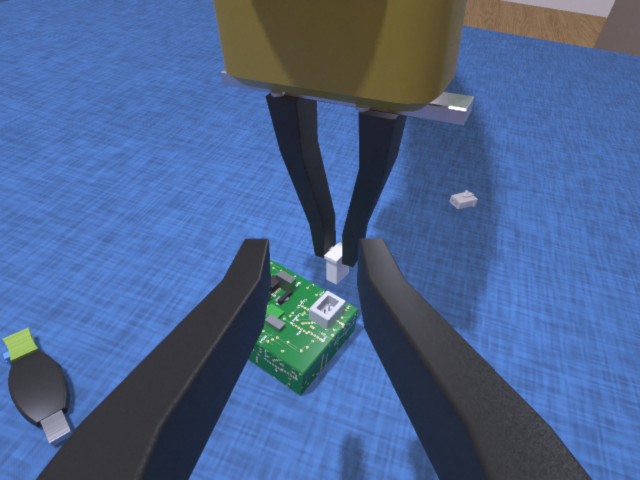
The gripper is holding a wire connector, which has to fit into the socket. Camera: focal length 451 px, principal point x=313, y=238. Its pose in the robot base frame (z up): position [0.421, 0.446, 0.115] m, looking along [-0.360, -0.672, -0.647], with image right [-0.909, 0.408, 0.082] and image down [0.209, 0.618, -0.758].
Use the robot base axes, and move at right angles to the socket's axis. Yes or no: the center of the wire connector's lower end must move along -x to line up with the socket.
no

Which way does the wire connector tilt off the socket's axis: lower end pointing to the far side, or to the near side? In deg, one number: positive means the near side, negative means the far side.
+1.3

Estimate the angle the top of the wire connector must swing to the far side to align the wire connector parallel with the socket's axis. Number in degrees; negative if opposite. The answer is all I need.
-1.3

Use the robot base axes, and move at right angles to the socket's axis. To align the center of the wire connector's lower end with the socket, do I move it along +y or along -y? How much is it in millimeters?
+y, 7.4 mm

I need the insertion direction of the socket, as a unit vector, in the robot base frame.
[0.00, 0.00, -1.00]

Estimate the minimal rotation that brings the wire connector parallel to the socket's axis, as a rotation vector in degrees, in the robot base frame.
[-5, -5, 0]

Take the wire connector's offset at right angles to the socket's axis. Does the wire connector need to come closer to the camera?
Yes.

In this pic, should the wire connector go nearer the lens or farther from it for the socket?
Nearer

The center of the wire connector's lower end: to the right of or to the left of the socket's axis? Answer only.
right

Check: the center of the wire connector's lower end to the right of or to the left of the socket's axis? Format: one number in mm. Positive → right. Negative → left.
+2.7

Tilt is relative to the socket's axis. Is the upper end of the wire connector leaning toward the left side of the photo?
Yes

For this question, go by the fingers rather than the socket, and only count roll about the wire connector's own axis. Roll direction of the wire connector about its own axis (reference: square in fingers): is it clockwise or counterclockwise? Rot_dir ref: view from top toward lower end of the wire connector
clockwise

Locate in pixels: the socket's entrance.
x=327, y=304

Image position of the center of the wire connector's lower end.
x=337, y=276

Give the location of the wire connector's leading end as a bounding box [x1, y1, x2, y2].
[325, 267, 349, 285]

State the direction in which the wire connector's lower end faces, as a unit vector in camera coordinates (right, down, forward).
[0.02, 0.78, 0.62]

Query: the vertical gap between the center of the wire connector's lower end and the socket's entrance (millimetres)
11.1 mm

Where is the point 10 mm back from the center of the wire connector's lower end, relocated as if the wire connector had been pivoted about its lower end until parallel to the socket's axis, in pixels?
x=340, y=262

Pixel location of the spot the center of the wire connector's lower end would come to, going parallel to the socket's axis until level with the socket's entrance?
x=335, y=290

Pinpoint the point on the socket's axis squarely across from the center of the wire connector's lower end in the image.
x=330, y=289
